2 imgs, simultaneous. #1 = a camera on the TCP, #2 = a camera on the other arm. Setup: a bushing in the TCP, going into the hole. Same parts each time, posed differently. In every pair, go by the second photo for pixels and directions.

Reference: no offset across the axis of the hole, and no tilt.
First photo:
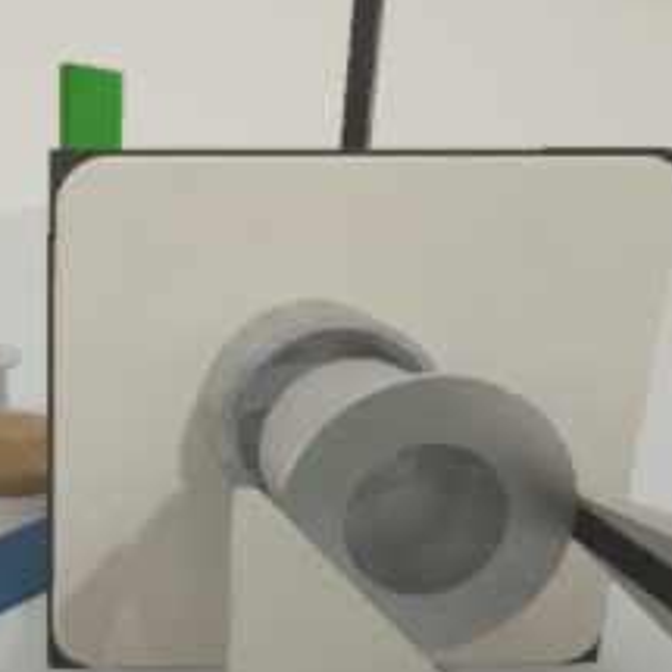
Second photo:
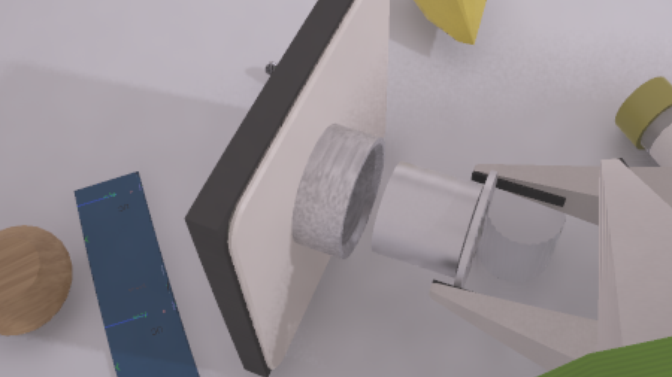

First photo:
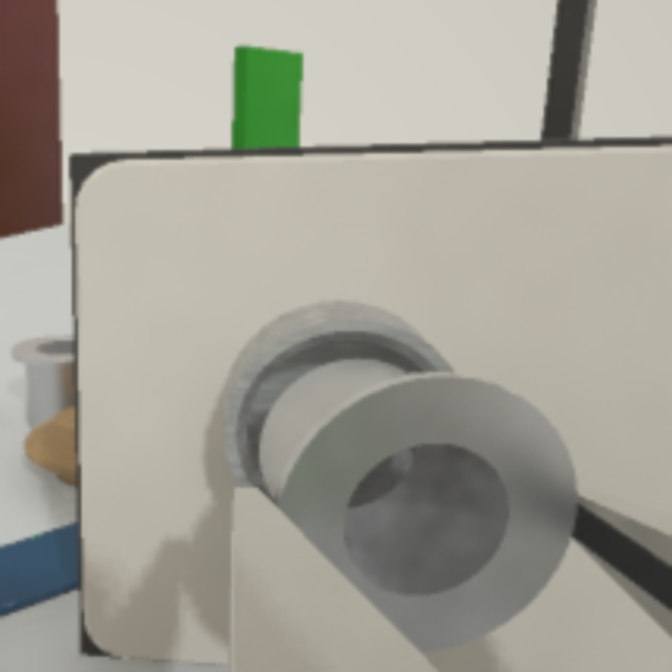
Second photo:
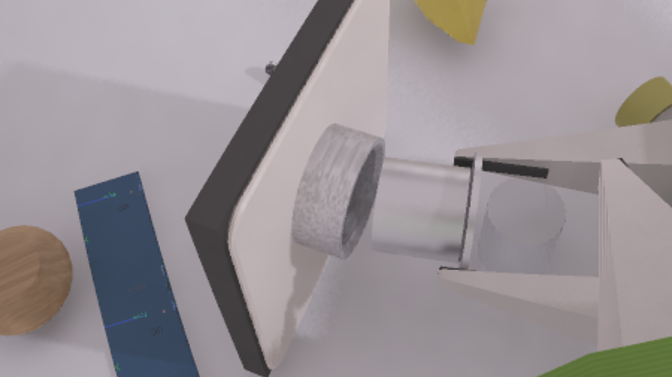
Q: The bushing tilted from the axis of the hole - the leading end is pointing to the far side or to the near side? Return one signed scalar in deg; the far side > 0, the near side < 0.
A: -5

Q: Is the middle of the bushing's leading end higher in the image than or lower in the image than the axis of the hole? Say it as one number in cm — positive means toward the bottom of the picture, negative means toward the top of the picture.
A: 0.01

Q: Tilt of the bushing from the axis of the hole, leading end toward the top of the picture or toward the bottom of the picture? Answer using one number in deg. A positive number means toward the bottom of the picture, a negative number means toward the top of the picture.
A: 10

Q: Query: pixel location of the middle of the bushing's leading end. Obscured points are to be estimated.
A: (379, 204)

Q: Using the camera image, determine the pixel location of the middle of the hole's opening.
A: (363, 198)

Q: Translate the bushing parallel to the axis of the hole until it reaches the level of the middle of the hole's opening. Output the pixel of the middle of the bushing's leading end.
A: (363, 198)

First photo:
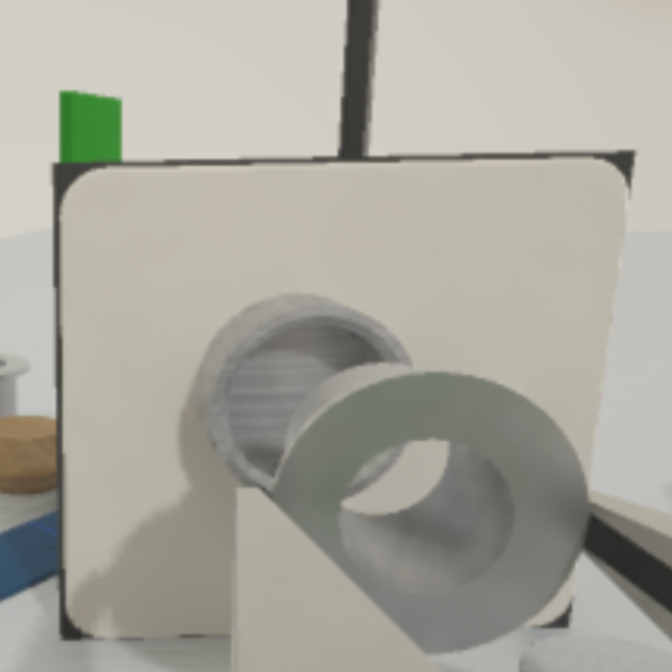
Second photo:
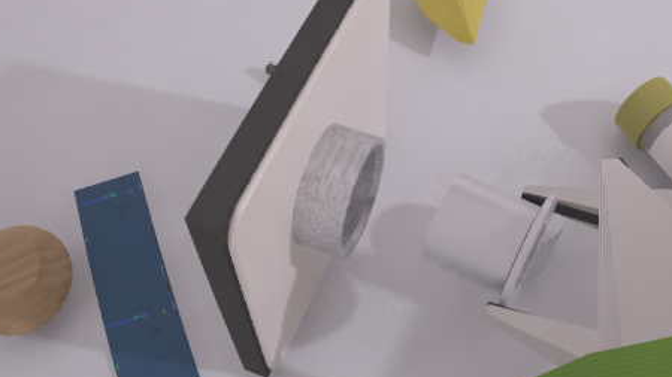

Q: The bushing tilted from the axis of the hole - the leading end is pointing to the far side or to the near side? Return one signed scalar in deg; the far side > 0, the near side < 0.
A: 5

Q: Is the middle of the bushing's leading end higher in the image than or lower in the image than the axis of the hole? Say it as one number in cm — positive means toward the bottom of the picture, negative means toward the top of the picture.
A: -0.19

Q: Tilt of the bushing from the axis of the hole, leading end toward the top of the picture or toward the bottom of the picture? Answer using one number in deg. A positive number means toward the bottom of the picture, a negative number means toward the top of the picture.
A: -7

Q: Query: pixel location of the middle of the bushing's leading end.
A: (444, 217)

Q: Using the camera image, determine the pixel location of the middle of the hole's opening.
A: (363, 198)

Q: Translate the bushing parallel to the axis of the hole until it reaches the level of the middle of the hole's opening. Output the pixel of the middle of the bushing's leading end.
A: (366, 192)
